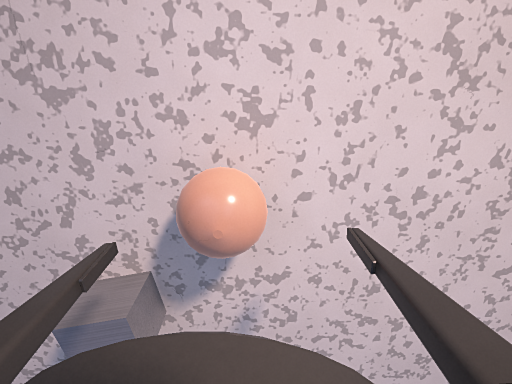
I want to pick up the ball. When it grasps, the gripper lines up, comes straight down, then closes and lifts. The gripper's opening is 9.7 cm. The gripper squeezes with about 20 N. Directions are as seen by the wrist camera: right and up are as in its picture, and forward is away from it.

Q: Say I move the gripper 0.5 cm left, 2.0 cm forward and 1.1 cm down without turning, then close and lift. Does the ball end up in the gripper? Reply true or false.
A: false
